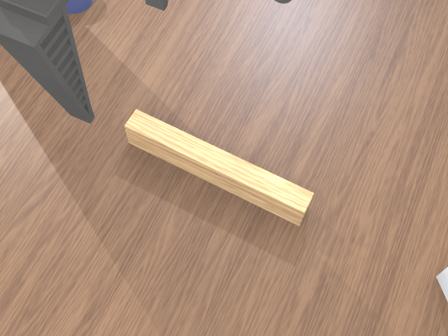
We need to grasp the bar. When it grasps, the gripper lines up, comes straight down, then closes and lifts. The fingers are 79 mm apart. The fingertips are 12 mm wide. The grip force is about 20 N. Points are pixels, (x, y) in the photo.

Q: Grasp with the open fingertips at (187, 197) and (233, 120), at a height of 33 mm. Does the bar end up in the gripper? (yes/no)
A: no
